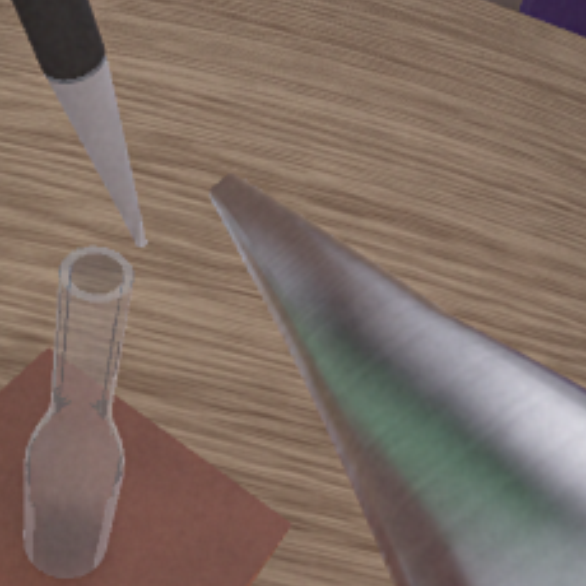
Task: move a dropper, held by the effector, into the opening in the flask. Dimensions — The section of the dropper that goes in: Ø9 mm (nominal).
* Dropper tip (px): [141, 243]
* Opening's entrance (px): [96, 273]
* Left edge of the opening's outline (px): [69, 269]
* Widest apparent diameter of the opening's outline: 55 px
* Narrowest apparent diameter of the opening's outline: 41 px
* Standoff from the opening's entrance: 12.3 mm
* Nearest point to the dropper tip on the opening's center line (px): [101, 228]
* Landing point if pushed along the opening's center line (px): [133, 287]
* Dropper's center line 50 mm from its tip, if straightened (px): [182, 0]
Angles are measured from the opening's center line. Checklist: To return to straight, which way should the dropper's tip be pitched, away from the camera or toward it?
The tip should be pitched 10° toward the camera.
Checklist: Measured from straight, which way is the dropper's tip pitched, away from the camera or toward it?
The tip is pitched 10° away from the camera.
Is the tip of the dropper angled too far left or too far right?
Too far right
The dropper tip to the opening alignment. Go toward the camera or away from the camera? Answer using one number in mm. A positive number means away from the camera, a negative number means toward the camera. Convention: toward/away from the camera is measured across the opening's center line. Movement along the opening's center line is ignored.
+2.3
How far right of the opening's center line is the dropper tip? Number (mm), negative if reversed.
+7.4
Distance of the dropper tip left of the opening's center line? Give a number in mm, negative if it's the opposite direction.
-7.4
